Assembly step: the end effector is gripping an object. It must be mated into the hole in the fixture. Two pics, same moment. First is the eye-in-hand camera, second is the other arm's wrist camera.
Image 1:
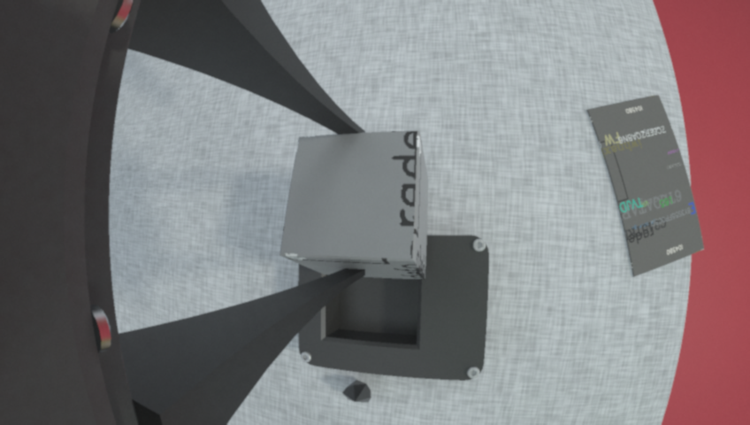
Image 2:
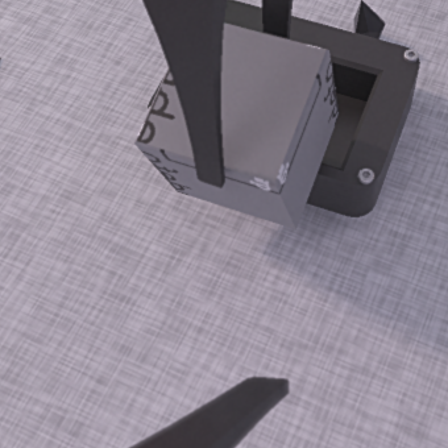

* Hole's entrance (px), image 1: (369, 295)
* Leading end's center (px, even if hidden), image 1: (377, 227)
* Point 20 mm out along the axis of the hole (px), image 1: (358, 300)
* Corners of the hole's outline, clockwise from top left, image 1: (325, 246), (418, 247), (416, 346), (324, 337)
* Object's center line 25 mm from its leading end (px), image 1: (366, 213)
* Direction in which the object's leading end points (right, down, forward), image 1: [0.21, 0.30, 0.93]
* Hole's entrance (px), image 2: (302, 100)
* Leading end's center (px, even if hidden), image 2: (258, 153)
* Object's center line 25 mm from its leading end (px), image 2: (247, 129)
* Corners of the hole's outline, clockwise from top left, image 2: (268, 41), (378, 72), (340, 166), (223, 130)
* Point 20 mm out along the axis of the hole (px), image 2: (302, 72)
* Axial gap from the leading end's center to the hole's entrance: 7.7 mm
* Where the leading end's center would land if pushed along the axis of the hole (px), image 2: (260, 163)
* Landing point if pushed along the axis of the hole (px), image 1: (380, 228)
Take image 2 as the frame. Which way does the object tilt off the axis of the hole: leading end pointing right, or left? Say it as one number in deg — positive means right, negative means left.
7
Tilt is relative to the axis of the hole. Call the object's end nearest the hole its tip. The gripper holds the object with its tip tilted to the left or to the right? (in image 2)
The tip is tilted to the right.
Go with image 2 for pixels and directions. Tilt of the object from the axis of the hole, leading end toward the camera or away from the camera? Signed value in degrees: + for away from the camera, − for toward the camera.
10
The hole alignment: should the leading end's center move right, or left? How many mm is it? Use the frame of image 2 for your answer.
20.6 mm right
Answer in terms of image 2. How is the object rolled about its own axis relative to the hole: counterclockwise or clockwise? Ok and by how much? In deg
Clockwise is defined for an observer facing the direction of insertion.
0°
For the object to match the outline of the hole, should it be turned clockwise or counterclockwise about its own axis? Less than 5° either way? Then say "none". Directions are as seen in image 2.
none
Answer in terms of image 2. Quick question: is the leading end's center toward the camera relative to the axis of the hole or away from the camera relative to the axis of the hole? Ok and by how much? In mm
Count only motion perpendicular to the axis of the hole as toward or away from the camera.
32.2 mm toward
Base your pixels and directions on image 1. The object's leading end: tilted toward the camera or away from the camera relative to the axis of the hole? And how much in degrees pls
4° away
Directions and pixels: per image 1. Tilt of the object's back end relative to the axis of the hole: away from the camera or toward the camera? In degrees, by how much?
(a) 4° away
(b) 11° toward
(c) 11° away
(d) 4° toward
d
